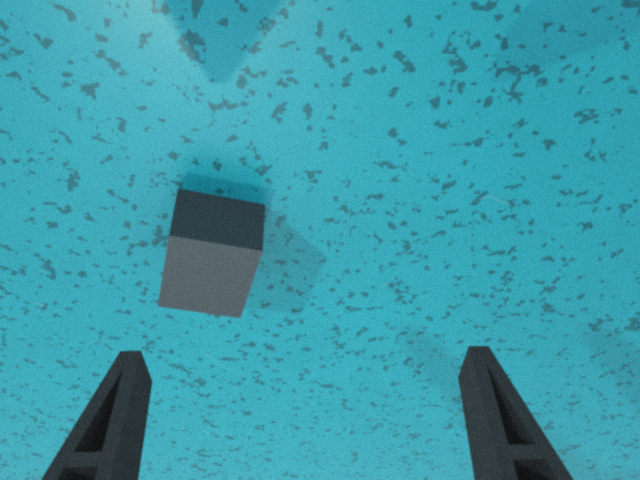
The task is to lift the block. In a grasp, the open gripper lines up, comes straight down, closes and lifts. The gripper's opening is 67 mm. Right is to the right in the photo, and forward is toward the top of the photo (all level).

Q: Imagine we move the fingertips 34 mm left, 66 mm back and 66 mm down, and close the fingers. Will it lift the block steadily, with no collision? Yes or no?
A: No

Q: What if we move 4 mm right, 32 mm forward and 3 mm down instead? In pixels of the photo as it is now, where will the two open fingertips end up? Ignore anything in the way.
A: [138, 255] and [514, 251]

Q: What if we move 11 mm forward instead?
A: [135, 337] and [472, 332]

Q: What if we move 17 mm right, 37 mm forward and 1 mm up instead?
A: [205, 253] and [604, 249]
